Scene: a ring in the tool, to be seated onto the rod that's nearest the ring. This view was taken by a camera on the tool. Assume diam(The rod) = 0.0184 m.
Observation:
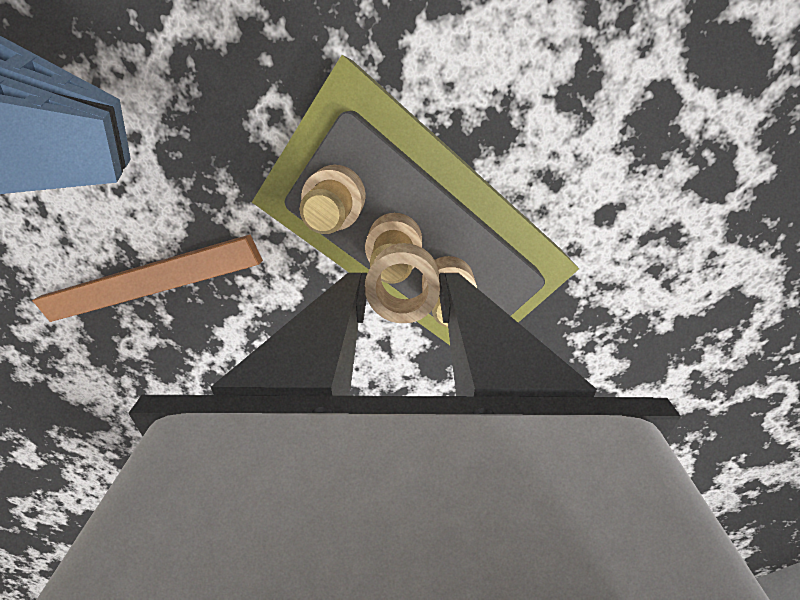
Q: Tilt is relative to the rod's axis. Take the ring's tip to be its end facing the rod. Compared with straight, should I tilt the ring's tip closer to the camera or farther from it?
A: Closer to the camera.
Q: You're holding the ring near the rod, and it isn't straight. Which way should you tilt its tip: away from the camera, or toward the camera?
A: toward
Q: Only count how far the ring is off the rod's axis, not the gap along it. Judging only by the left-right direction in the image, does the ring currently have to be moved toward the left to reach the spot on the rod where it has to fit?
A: Yes
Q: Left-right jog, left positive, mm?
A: 6.1 mm
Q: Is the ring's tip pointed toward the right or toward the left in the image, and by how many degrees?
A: Toward the right, 3°
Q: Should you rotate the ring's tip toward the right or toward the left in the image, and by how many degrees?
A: Toward the left, 3°
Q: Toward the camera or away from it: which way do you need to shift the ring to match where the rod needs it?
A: Away
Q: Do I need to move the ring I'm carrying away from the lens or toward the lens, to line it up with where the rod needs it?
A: I need to move it away from the lens.
